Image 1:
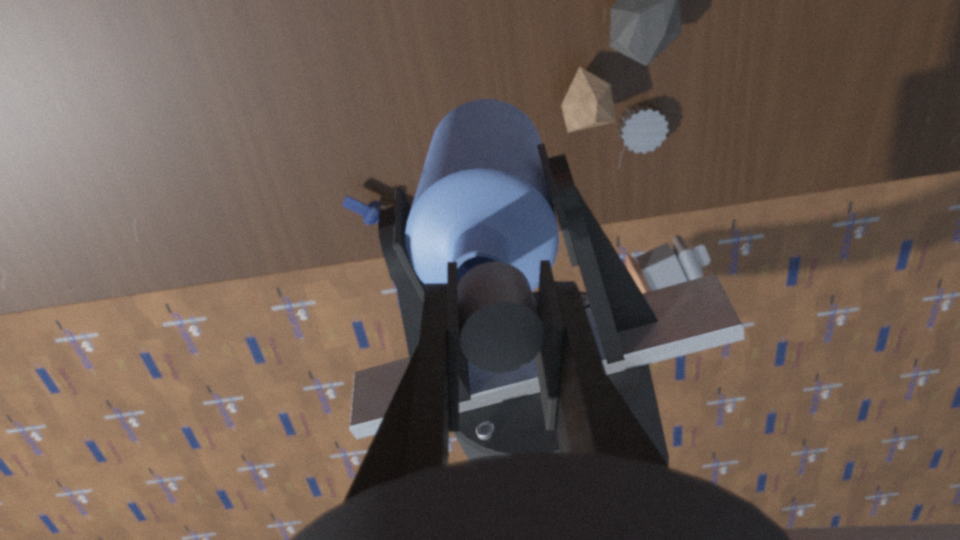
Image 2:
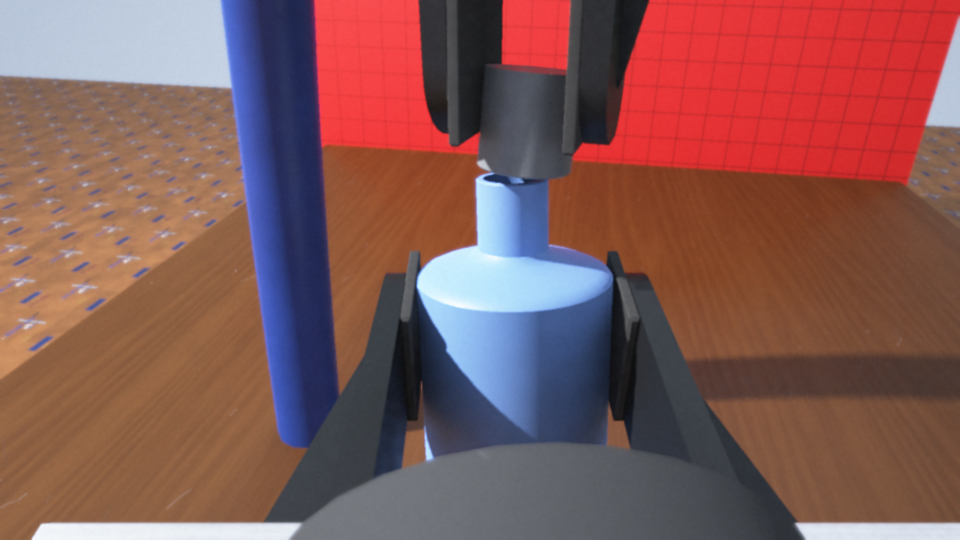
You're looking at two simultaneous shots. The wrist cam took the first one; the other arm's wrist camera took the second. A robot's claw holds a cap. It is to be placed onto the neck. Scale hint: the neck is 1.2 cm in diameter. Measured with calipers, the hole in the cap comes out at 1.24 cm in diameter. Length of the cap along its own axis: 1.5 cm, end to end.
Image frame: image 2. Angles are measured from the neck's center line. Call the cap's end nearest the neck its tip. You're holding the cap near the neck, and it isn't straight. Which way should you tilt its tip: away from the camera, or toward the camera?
toward

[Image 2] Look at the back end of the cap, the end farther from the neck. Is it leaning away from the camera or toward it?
Toward it

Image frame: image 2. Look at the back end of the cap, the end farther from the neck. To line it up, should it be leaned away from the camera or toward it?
Away

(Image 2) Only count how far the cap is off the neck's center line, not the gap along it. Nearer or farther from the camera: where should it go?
farther

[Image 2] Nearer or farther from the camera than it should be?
nearer

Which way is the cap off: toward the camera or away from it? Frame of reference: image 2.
Toward the camera, 3.1 mm.

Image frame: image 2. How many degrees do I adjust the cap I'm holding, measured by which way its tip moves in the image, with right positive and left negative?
6.2°

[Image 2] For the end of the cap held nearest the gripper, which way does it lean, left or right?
right

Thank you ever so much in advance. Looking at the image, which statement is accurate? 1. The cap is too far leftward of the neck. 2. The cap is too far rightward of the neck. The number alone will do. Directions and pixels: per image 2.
2
